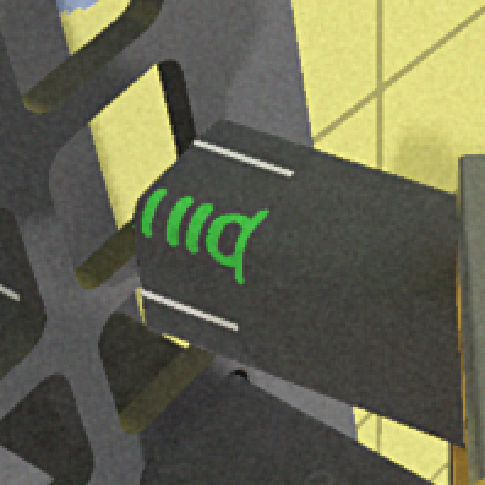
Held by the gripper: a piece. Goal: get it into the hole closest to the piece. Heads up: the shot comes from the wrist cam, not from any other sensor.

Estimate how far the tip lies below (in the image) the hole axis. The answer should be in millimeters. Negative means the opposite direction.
1.5
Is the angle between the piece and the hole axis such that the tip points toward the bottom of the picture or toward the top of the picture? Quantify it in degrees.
down, 6 degrees
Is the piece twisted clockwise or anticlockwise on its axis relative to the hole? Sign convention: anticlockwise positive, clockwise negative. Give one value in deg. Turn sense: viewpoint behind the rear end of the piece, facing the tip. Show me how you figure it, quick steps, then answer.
Across its tip, its midline runs from [136, 272] to [229, 176]
Matched to the hole, that would run from [137, 281] to [228, 167]
So it's rolled about 8° clockwise
Answer: -8
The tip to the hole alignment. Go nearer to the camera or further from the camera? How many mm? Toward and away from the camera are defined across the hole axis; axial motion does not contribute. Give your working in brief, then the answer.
Tip at [184, 222], hole at [130, 175]
Gap along the axis ≈ 2.9 mm
Pushed straight in, it lands at [158, 209]
Its miss has a component of 40.0 px further from the camera
Scale that way ≈ 6.95 px/mm
Offset = 40.0 / 6.95 = 5.8 mm
Answer: nearer, 5.8 mm
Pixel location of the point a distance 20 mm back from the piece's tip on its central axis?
[398, 298]
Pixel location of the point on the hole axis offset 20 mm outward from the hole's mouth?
[325, 272]
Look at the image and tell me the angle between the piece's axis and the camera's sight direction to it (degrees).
63 degrees
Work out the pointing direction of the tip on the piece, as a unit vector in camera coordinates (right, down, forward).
[-0.88, -0.29, 0.37]
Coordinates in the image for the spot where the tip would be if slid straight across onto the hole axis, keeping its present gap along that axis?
[157, 188]
